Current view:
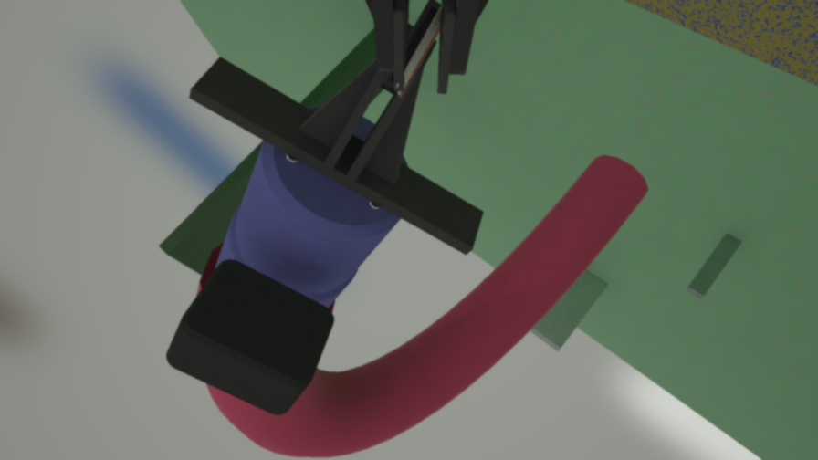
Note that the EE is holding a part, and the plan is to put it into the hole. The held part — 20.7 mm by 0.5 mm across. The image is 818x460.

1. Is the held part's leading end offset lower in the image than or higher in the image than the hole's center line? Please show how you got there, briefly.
Leading end at (419, 65), hole at (414, 45)
Gap along the axis ≈ 0.4 mm
Pushed straight in, it lands at (419, 65)
Its miss has a component of 20.3 px down in the image
Scale that way ≈ 3.83 px/mm
Offset = 20.3 / 3.83 = 5.3 mm
Answer: lower
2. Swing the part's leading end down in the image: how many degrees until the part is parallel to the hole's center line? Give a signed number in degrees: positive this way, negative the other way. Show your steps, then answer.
Leading end at (419, 65)
20 mm back along its center line: (419, 51)
If it were straight, that would be at (428, 56)
The difference has a component of 4.9 px up in the image
At about 4.42 px/mm, that's 4.9 / 4.42 = 1.1 mm
Its back end leans asin(1.1 / 20) = 3° that way, so its leading end points down in the image
Answer: -3
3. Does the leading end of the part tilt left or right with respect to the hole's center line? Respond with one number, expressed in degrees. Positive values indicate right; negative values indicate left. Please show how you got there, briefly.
Leading end at (419, 65)
20 mm back along its center line: (419, 51)
If it were straight, that would be at (428, 56)
The difference has a component of 8.8 px left
At about 4.2 px/mm, that's 8.8 / 4.2 = 2.1 mm
Its back end leans asin(2.1 / 20) = 6° that way, so its leading end points right
Answer: 6
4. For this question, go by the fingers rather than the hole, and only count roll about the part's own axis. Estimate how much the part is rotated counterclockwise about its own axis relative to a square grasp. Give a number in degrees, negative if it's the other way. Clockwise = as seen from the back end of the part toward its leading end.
-27
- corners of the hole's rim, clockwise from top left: (432, 6), (438, 10), (397, 82), (391, 79)
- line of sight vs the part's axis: 9 degrees
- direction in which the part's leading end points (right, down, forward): [0.02, -0.15, 0.99]
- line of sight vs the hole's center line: 9 degrees
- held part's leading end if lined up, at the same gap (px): (414, 44)
